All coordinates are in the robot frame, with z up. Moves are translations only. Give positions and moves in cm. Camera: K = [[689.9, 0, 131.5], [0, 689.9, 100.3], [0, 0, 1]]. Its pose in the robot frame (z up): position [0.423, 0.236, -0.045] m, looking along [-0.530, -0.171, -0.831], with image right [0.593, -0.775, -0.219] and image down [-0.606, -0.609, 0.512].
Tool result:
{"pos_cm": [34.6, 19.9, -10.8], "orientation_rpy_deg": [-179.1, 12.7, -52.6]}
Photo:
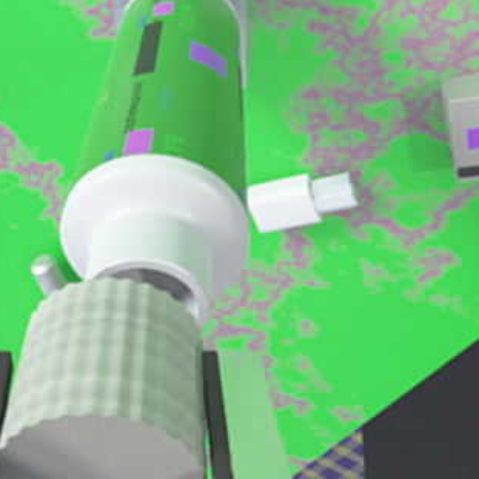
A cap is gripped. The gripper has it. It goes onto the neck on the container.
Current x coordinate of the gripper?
34.6 cm
